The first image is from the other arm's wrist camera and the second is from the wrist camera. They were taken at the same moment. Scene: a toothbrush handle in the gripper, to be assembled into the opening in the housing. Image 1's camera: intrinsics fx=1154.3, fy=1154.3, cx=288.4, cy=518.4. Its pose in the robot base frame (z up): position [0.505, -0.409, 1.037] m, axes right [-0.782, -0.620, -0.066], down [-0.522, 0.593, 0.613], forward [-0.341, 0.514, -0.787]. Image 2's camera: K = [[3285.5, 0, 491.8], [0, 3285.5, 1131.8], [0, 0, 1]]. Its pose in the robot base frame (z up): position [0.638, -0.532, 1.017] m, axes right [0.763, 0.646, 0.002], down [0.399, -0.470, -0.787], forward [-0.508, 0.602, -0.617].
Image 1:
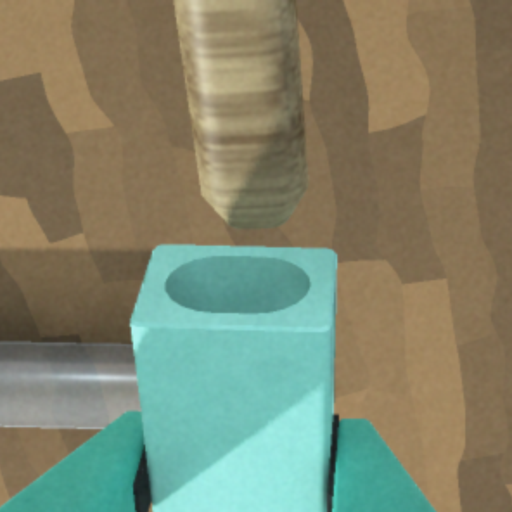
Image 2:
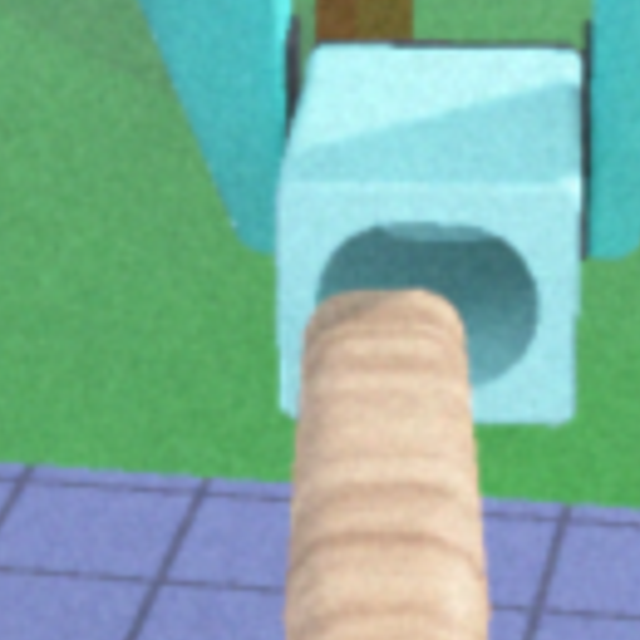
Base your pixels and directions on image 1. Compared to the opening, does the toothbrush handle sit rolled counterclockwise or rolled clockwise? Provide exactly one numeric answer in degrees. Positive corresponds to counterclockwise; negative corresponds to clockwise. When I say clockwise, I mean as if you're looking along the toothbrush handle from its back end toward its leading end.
2
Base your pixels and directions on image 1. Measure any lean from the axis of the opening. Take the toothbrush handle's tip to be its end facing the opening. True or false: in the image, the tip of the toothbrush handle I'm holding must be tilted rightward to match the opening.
False
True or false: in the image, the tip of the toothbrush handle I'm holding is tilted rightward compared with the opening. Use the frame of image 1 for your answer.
True
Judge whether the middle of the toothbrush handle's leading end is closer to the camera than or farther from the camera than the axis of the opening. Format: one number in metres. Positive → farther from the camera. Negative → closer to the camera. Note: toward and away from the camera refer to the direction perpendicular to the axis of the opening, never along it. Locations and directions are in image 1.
-0.0021
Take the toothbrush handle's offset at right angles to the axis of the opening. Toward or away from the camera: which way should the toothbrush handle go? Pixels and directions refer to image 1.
Away from the camera
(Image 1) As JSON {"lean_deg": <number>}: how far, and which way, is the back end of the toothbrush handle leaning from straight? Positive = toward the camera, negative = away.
{"lean_deg": 5}
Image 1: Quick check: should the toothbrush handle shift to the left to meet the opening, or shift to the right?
It should shift to the left.
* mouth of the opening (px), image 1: (237, 283)
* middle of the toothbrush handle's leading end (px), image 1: (257, 217)
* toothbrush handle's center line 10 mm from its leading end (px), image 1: (249, 136)
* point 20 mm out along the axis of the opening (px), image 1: (230, 123)
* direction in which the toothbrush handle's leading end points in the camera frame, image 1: [0.07, 0.68, 0.73]
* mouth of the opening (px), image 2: (427, 307)
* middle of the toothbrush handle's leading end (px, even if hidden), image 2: (383, 329)
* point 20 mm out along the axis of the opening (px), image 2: (416, 404)
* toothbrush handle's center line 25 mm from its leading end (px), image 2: (384, 428)
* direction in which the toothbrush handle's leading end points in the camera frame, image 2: [-0.03, -0.49, 0.87]
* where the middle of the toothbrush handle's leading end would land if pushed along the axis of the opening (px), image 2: (390, 284)
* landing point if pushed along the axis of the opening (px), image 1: (260, 291)
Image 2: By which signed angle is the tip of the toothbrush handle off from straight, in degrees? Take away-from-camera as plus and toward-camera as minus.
+6°
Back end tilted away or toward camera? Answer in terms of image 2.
toward
